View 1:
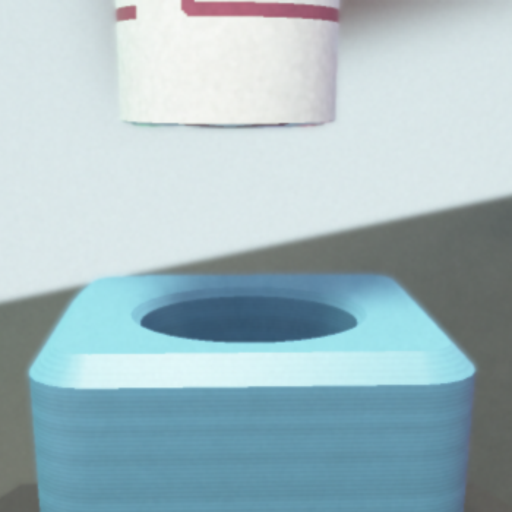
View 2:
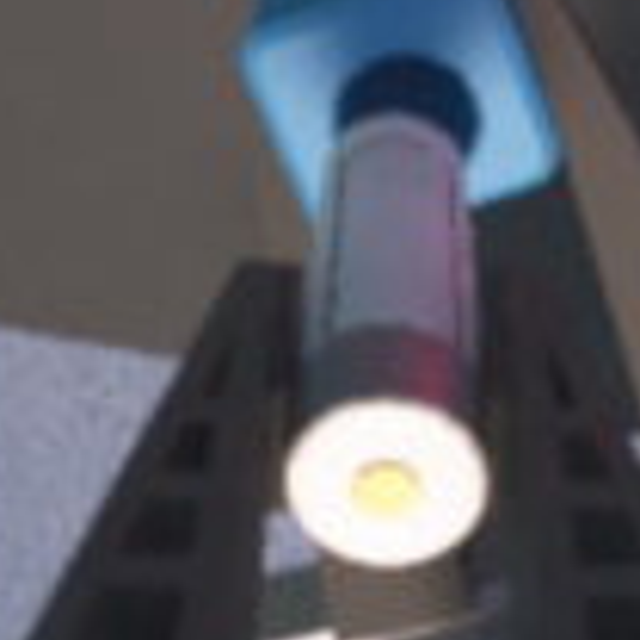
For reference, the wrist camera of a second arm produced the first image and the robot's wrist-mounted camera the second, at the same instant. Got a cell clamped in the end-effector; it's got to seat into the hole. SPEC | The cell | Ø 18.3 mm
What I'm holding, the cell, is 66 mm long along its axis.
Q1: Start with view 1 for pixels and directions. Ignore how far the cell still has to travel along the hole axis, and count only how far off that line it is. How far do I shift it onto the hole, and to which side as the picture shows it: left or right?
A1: 2 mm to the right
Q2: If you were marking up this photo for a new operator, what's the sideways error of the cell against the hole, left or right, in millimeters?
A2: Left, 2 mm
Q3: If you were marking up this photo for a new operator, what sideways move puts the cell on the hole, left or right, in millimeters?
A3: Right, 2 mm
